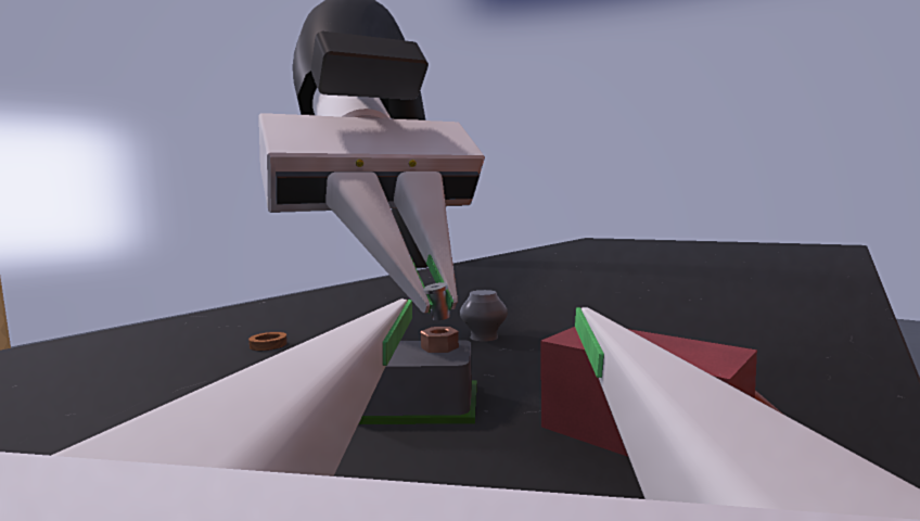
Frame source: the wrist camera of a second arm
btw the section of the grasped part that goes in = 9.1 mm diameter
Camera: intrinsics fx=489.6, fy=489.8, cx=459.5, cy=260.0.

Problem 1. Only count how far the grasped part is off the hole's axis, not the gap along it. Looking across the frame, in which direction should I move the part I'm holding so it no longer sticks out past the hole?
To the left.
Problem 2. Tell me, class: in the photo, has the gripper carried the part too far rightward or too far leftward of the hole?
It has carried it too far rightward.
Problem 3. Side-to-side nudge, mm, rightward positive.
-1.4 mm
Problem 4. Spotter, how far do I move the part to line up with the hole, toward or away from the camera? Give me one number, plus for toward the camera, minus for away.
-4.1 mm
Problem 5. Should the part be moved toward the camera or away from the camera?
away from the camera
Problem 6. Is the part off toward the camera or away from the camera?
toward the camera
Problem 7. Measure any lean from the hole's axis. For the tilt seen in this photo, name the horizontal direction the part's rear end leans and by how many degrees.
Left, 10°
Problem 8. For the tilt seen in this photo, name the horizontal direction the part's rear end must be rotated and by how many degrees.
Right, 10°
